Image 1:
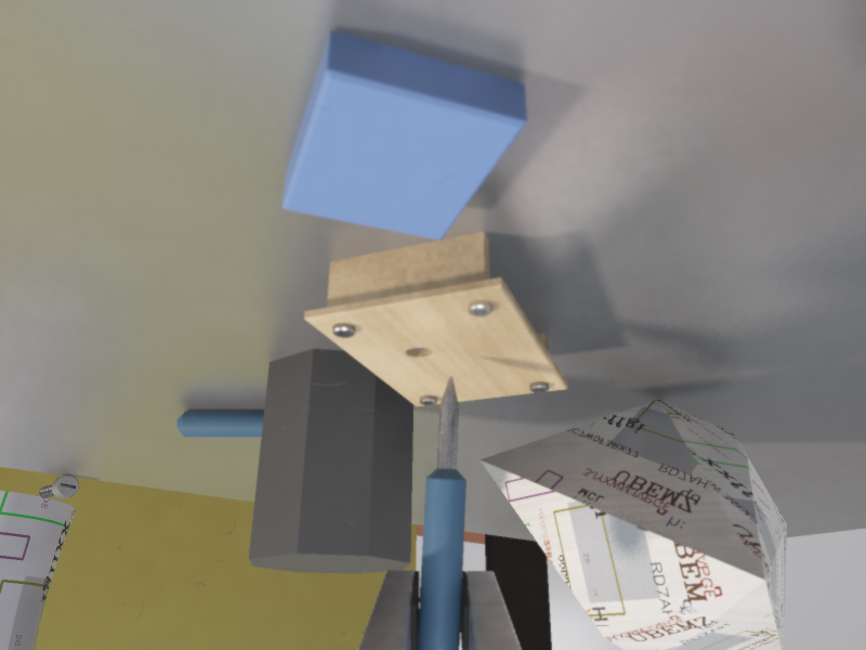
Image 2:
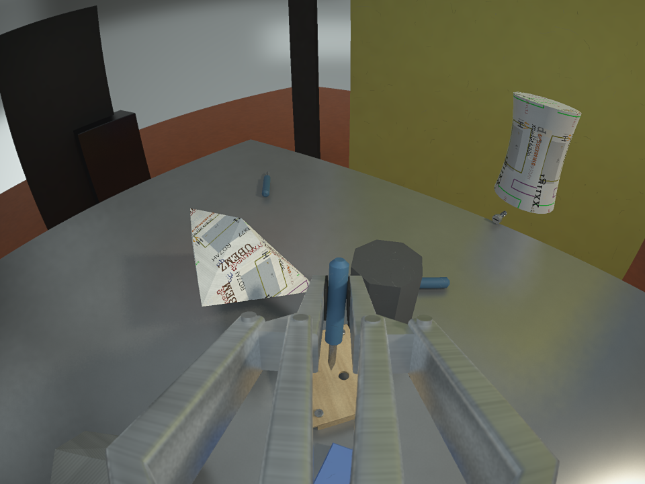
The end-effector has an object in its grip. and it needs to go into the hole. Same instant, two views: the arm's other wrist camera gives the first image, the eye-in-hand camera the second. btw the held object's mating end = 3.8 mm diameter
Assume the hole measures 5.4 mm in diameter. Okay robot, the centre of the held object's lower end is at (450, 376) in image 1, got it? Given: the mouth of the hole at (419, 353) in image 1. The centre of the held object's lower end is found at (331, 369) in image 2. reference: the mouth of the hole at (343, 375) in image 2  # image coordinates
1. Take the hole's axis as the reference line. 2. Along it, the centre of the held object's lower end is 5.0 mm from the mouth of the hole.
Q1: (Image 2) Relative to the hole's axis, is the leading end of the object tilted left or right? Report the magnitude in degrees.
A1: Left, 2.5°
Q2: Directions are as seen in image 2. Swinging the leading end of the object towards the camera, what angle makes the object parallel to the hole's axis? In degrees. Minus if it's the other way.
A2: -13.4
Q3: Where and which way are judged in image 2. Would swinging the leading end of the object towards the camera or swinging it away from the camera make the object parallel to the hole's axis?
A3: Away
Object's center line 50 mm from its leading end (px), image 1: (438, 640)
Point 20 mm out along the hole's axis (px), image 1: (418, 449)
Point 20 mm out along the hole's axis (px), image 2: (345, 353)
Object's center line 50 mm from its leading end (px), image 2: (337, 284)
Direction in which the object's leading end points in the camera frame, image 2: [-0.04, 0.92, 0.39]
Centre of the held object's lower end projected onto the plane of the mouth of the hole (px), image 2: (331, 374)
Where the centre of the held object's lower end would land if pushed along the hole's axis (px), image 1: (450, 353)
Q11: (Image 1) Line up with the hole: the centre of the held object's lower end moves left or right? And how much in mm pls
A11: Left, 6.4 mm
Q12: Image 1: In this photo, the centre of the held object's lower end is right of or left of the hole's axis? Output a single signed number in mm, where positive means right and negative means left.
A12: 6.4
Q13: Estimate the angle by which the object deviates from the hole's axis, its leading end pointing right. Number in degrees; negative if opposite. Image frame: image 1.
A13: 2.6
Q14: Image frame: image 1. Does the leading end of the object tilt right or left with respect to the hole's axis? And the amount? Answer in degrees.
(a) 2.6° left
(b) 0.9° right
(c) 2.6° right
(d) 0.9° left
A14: c
